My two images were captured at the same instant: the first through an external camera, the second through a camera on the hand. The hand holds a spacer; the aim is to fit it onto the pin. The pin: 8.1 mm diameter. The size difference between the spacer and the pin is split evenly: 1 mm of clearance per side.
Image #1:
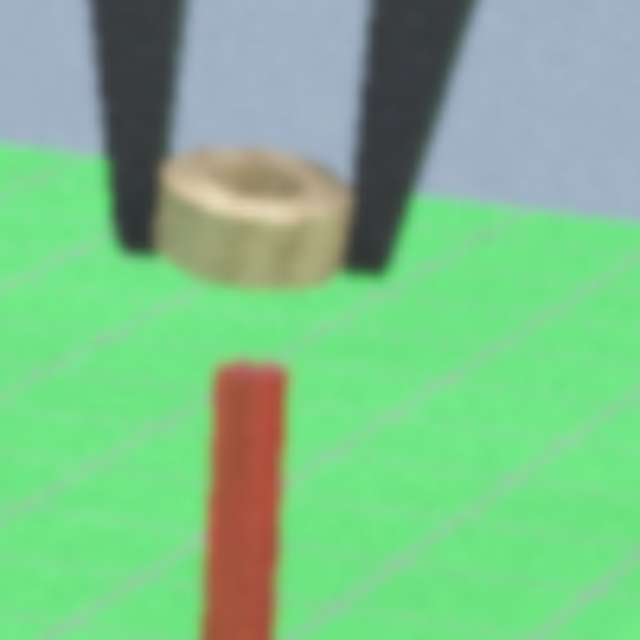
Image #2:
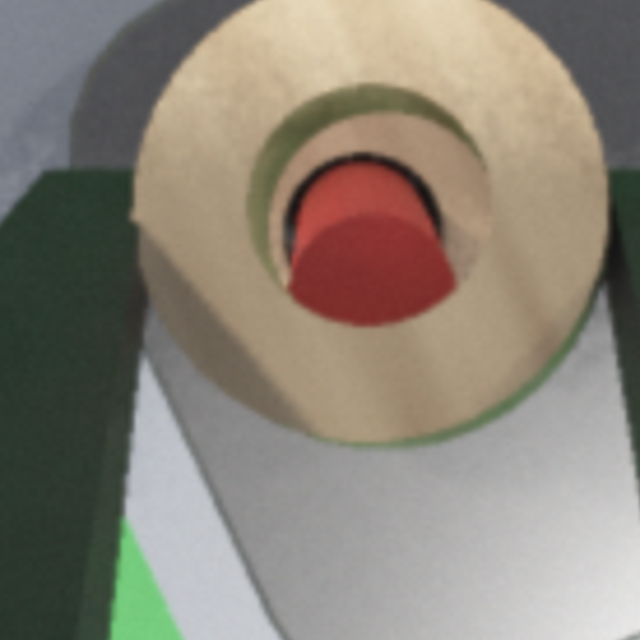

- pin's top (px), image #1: (251, 368)
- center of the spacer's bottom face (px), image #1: (248, 255)
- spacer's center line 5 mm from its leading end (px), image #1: (254, 211)
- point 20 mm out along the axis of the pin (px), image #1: (262, 182)
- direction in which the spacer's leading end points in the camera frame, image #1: [-0.07, 0.94, 0.34]
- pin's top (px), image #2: (372, 298)
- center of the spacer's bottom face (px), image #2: (384, 226)
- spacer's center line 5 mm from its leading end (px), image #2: (375, 213)
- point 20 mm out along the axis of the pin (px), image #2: (378, 338)
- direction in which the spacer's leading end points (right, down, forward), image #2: [0.09, 0.13, 0.99]
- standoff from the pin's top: 13.0 mm
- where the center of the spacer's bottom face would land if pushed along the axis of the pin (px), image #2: (380, 209)
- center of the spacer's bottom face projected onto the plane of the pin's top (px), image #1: (242, 377)

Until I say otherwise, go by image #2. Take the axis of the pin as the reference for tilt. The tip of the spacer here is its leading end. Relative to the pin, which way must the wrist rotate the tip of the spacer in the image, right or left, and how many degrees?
Left, 5 degrees

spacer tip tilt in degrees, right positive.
5

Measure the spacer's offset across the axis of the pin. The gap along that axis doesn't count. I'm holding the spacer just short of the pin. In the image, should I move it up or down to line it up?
down

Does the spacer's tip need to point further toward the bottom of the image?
No

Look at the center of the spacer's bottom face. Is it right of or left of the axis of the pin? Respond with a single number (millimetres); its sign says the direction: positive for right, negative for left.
0.4
